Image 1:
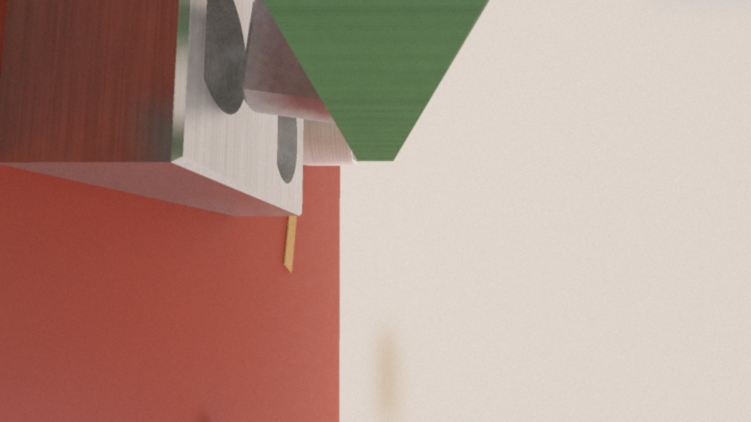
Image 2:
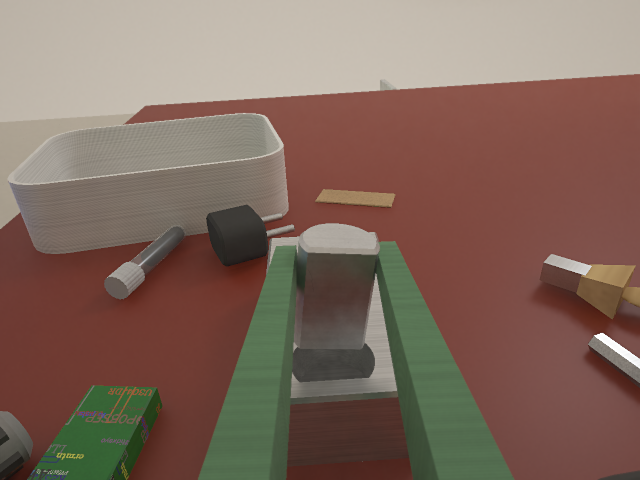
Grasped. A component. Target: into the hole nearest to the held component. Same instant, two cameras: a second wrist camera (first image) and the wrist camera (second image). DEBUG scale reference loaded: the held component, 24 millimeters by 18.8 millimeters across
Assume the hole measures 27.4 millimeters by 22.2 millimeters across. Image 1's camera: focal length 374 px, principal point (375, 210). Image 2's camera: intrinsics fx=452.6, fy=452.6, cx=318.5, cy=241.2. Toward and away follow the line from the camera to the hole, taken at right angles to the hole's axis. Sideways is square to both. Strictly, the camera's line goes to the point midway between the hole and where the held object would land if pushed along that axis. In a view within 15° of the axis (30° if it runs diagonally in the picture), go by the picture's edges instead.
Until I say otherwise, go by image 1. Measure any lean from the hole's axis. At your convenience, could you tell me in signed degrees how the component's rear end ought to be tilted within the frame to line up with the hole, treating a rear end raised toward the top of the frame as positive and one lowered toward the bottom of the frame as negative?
+7°

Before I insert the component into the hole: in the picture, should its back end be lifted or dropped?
Lifted

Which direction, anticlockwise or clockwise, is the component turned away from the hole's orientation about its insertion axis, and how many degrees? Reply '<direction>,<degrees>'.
anticlockwise,2

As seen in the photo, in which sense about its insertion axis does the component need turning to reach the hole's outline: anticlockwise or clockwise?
clockwise

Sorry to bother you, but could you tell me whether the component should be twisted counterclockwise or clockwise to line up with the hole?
Clockwise

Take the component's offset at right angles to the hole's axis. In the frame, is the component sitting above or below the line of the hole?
Below

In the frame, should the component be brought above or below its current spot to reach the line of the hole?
Above

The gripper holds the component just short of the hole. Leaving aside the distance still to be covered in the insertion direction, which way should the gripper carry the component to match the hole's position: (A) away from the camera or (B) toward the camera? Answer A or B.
B

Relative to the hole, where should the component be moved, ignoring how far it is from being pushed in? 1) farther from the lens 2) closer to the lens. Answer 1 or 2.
2

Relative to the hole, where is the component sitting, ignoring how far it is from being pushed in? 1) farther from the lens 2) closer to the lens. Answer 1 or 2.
1
